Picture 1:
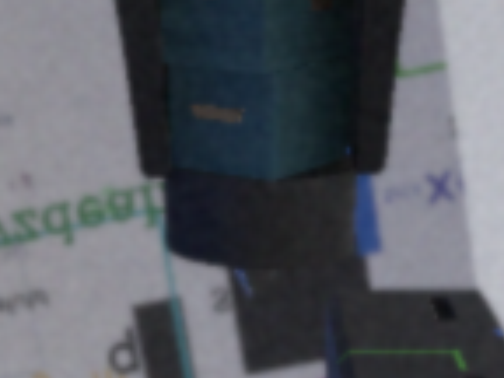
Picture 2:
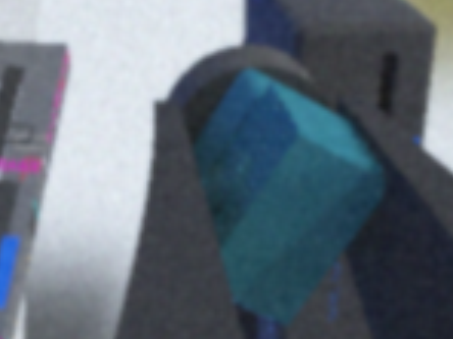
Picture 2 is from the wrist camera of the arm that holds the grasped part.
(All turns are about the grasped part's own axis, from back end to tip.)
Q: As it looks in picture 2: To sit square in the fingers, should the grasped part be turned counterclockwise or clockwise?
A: counterclockwise
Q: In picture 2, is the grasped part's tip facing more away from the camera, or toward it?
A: away
